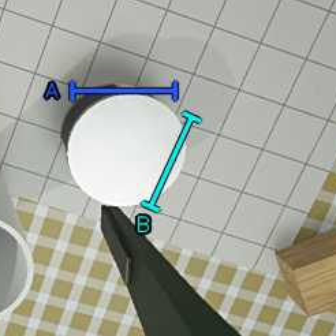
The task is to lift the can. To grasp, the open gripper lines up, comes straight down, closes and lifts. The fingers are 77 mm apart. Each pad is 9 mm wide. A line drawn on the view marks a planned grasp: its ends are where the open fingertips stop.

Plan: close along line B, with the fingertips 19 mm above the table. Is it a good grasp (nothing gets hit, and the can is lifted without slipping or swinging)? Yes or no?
No
